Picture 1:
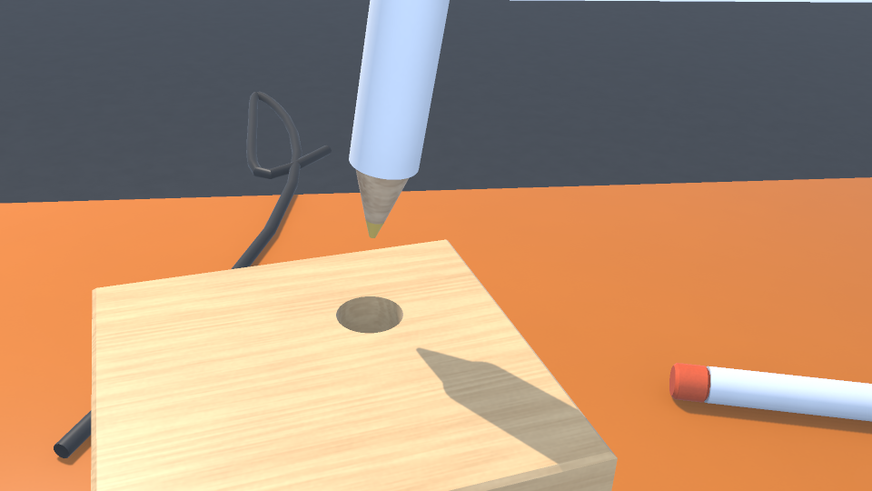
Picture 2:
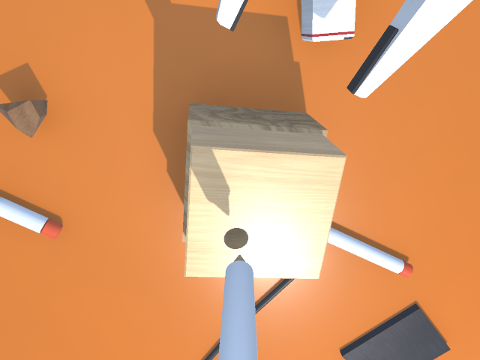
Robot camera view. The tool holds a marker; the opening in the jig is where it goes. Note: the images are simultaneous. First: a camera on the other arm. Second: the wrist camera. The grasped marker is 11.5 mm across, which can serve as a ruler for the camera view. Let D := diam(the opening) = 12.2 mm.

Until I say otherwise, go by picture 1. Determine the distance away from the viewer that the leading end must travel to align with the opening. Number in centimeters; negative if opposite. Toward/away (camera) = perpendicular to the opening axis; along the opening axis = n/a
0.14
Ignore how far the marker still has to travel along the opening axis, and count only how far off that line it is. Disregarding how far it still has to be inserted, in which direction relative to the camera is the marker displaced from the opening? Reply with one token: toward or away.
toward
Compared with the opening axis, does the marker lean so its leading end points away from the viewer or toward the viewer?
Away
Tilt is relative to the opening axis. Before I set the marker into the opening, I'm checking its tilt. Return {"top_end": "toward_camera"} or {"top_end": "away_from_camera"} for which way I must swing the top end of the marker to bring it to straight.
{"top_end": "away_from_camera"}
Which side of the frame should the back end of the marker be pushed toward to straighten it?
Left
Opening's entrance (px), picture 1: [369, 314]
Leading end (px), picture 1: [372, 236]
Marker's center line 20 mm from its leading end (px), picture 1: [389, 129]
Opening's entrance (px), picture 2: [236, 238]
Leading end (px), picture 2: [239, 255]
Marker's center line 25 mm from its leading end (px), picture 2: [239, 288]
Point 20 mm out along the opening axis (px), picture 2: [240, 263]
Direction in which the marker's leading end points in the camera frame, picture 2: [0.01, -0.30, 0.95]
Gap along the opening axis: 1.67 cm
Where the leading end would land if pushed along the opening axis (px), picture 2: [236, 236]
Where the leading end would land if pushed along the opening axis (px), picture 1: [372, 318]
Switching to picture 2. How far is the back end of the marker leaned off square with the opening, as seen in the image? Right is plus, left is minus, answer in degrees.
-5°
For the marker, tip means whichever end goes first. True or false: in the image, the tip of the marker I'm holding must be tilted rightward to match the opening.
False
